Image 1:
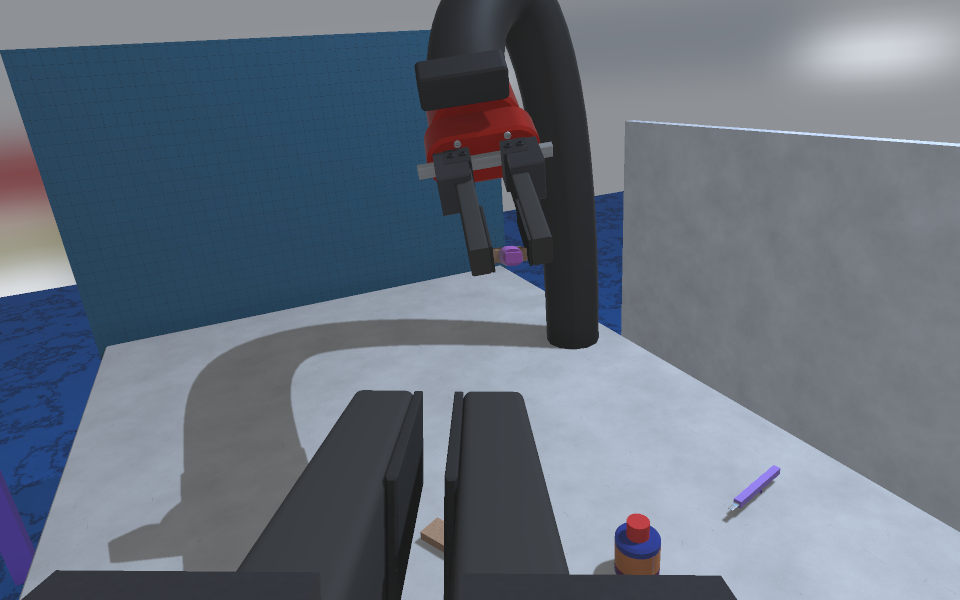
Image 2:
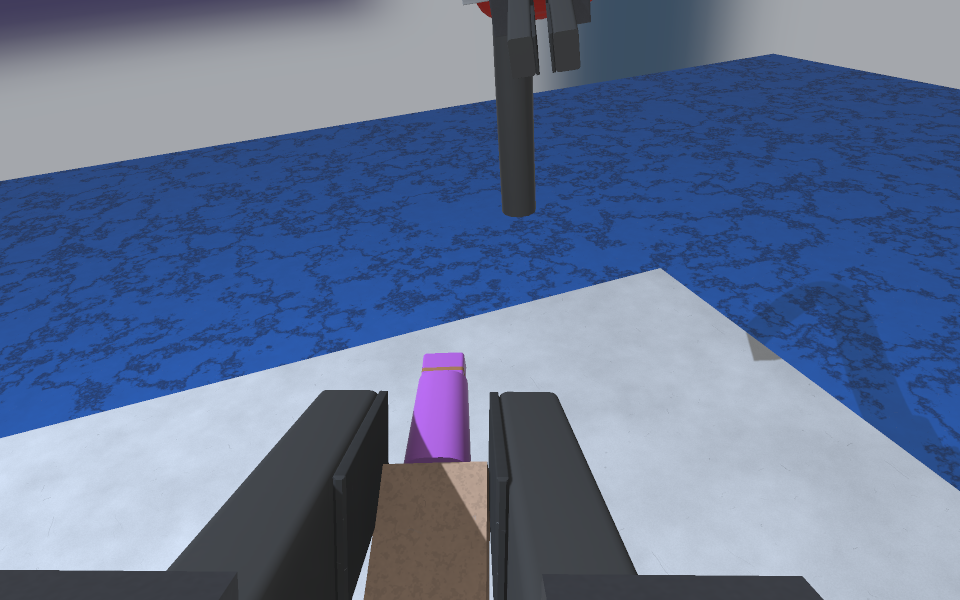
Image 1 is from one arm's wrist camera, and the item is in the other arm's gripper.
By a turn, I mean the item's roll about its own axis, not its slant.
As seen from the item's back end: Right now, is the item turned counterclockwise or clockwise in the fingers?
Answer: Counterclockwise
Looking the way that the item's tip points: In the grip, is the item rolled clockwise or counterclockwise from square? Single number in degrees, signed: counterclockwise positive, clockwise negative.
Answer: 6
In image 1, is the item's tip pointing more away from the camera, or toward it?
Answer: Toward
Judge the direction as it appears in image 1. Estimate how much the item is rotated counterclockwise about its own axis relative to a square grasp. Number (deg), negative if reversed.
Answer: -6
